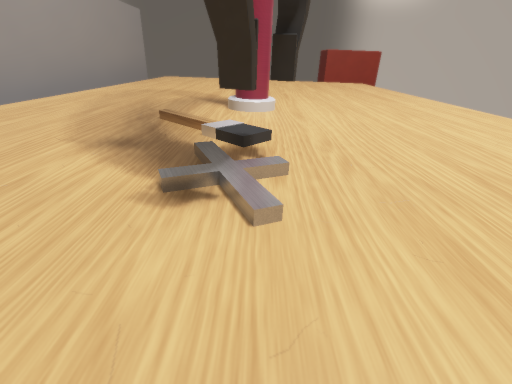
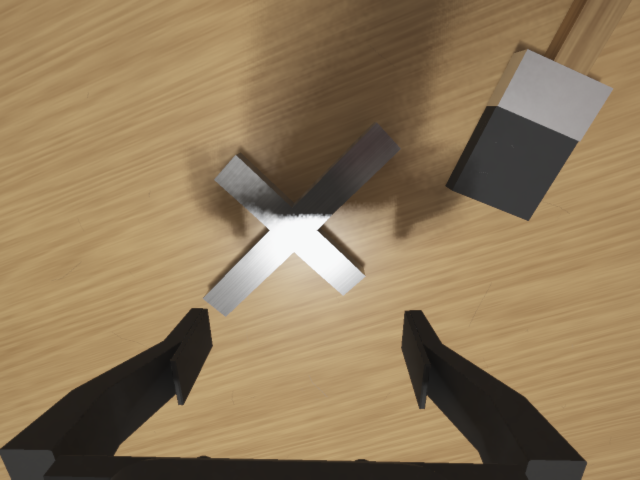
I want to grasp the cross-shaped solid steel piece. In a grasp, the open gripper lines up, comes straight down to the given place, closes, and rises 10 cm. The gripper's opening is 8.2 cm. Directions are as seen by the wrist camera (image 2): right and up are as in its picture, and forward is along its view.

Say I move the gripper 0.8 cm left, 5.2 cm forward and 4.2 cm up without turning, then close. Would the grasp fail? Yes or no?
No

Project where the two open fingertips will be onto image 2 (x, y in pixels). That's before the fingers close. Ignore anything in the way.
(224, 231) and (366, 232)
